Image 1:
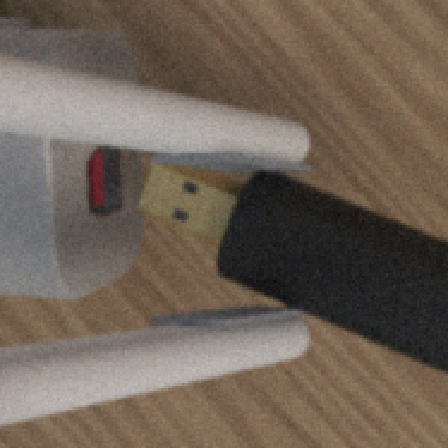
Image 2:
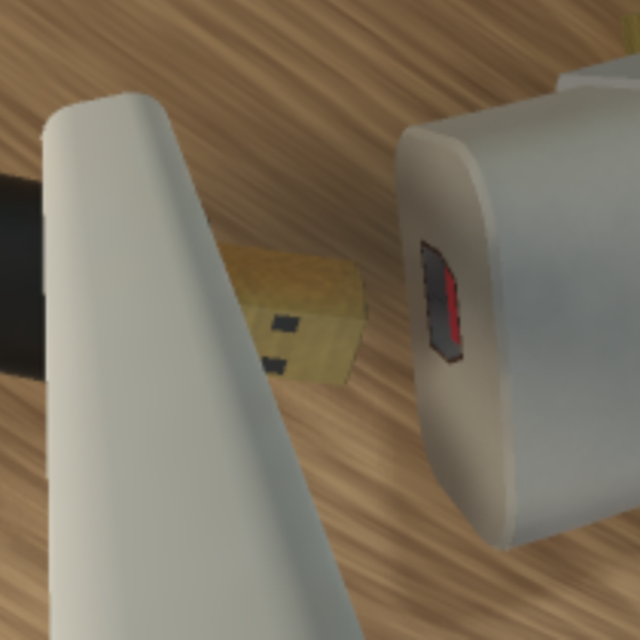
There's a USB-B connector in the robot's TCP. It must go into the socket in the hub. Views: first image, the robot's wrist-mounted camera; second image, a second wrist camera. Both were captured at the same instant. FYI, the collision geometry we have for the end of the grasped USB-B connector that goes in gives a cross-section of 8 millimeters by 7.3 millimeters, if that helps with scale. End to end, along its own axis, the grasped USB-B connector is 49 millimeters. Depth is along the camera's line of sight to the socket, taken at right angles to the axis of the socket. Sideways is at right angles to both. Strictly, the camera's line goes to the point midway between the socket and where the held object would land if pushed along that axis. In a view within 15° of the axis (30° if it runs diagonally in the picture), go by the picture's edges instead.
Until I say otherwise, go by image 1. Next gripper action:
Tilt the USB-B connector's back end 18 degrees up in the image and 5 degrees towards the camera, pivoting on its leading end. Turn it 14 degrees counterclockwise, as seen from its back end. Shift the USB-B connector 0.7 mm away from the camera. Then push it straight in.
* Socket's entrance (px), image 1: (104,180)
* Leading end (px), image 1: (154,184)
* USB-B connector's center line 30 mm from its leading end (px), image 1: (377,278)
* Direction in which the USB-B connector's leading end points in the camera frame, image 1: [-0.91, -0.38, 0.17]
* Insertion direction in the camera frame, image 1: [-0.96, -0.07, 0.28]
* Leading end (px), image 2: (350,329)
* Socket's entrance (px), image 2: (442,305)
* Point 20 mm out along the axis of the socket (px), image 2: (175,357)
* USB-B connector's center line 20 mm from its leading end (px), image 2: (79,289)
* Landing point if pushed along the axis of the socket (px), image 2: (444,308)
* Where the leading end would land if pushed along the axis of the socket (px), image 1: (101,181)
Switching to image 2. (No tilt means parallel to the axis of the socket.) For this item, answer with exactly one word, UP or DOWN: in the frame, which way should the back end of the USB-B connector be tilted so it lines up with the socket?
DOWN
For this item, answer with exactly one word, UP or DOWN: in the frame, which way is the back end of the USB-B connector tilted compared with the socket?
UP
